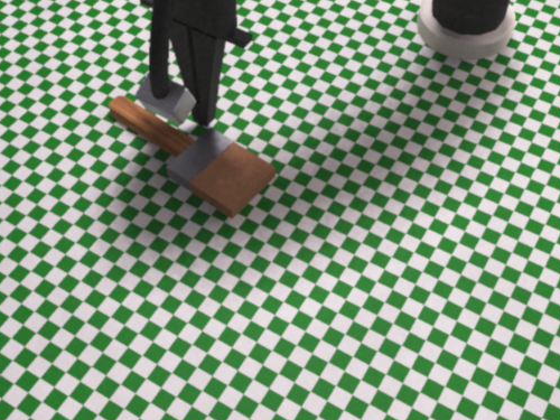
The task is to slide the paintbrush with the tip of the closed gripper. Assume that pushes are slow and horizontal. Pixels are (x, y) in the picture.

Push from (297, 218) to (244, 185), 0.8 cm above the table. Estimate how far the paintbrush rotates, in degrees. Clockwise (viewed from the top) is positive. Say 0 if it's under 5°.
0
